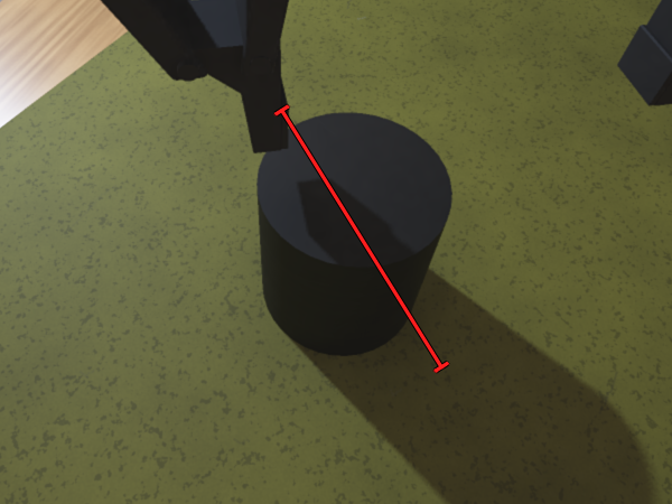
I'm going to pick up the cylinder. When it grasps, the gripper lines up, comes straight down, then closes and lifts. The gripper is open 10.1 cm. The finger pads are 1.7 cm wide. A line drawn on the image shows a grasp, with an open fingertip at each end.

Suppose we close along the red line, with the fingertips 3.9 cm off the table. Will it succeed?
Yes.
